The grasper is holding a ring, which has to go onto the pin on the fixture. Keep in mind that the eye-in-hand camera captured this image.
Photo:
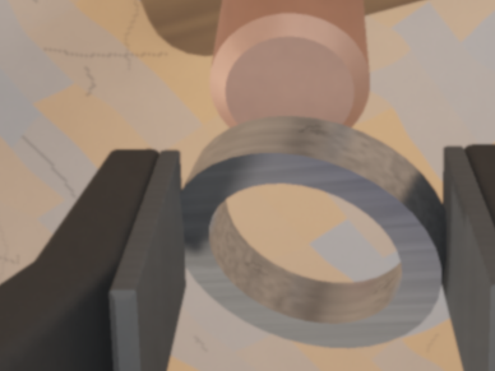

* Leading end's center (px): [317, 216]
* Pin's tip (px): [289, 93]
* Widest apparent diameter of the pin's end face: 129 px
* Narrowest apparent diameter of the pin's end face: 110 px
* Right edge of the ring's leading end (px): [450, 243]
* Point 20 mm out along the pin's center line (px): [285, 191]
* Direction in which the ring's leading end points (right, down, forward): [0.25, -0.59, 0.77]
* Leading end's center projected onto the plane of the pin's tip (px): [317, 114]

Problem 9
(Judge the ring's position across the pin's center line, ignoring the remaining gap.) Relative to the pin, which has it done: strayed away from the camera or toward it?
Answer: away

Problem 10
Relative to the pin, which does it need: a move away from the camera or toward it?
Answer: toward

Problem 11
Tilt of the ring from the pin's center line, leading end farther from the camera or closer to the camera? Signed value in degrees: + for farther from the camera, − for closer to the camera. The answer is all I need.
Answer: -10.1

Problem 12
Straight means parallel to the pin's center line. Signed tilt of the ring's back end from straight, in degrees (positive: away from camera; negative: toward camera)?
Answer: +10.1°

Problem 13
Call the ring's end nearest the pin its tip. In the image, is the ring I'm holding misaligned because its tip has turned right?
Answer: Yes

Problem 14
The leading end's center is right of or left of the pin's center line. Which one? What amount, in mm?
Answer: Right, 3.4 mm

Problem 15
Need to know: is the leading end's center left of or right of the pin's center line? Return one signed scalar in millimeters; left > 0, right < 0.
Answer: -3.4
